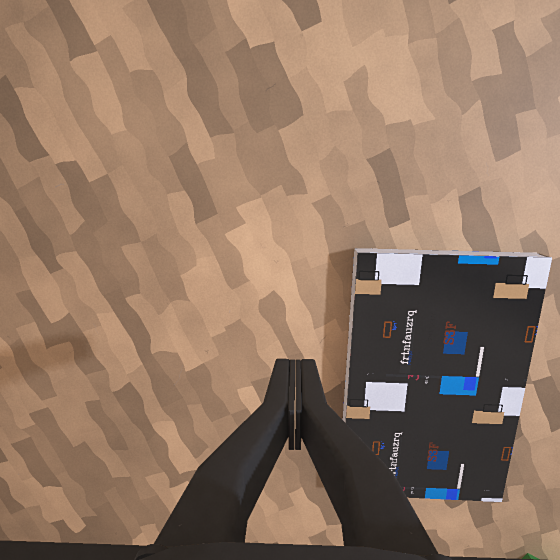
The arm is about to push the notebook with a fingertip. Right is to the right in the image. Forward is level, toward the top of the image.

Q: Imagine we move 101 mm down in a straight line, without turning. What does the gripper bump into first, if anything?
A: The table
